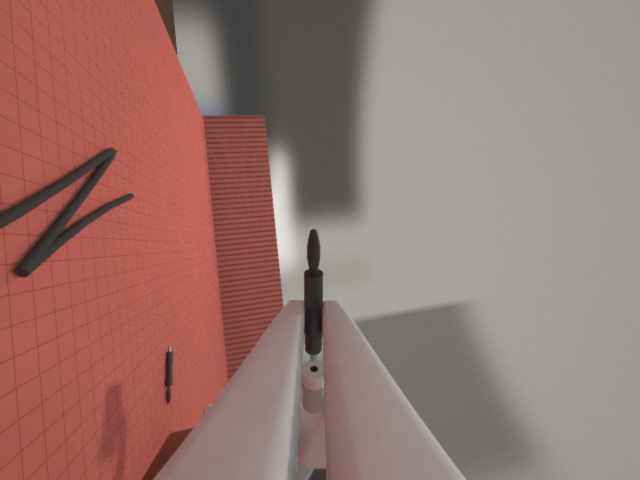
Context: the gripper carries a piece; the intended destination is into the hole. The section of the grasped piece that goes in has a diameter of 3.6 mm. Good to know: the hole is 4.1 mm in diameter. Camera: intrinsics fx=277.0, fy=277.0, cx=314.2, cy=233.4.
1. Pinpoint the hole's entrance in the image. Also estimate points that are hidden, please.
(314, 368)
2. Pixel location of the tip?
(313, 358)
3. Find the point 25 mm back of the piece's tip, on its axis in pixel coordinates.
(313, 316)
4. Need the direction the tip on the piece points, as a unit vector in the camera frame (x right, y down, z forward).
[0.00, 0.93, 0.36]
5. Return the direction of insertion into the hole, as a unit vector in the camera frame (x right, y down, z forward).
[-0.01, 0.93, 0.36]
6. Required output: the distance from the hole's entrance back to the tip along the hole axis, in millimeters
5.3
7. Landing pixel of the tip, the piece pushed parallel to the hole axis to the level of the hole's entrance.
(313, 366)
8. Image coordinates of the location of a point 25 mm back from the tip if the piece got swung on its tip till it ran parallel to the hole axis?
(313, 316)
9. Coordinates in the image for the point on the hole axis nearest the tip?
(314, 360)
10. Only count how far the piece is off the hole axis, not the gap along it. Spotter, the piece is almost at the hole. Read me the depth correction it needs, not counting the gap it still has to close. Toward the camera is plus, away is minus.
+1.4 mm
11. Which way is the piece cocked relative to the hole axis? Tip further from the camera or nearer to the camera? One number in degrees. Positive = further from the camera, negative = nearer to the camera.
0.0
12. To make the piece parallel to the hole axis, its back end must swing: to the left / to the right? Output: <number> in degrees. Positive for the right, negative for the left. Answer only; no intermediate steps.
0.4
